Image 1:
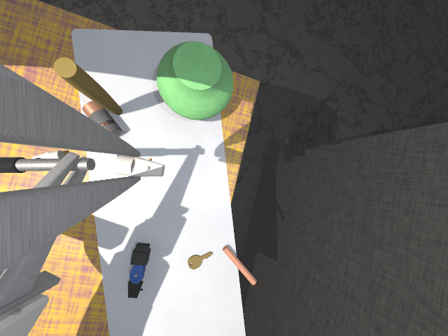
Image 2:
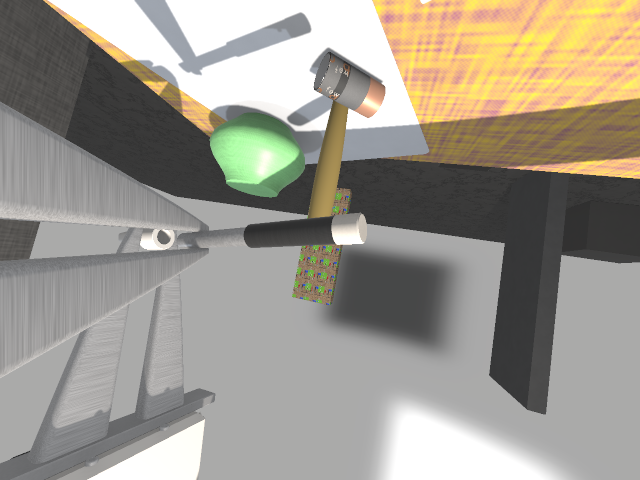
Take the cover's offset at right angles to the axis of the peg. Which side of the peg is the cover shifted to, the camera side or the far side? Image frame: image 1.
The far side, 4 mm.
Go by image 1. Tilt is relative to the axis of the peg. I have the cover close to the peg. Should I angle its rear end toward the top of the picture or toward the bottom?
Top
